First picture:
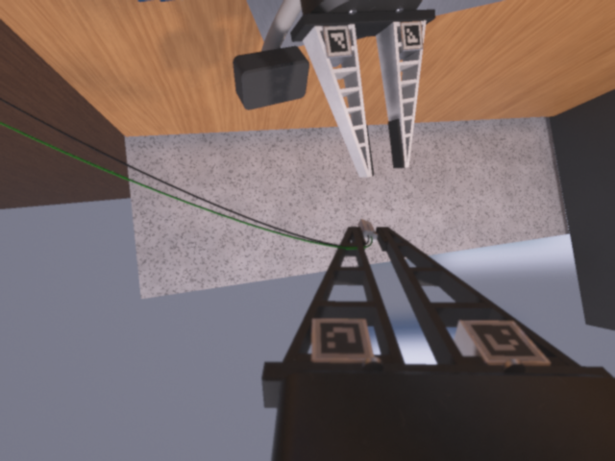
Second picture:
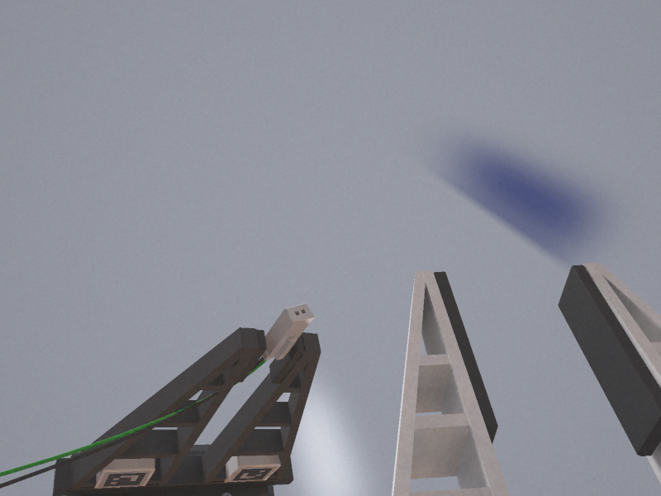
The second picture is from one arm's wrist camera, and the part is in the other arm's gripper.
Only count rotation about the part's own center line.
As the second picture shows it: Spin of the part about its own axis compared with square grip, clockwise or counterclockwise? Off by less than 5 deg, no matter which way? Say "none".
counterclockwise
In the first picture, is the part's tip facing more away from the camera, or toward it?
away
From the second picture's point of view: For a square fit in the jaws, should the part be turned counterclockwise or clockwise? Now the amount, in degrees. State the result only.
clockwise, 22 deg
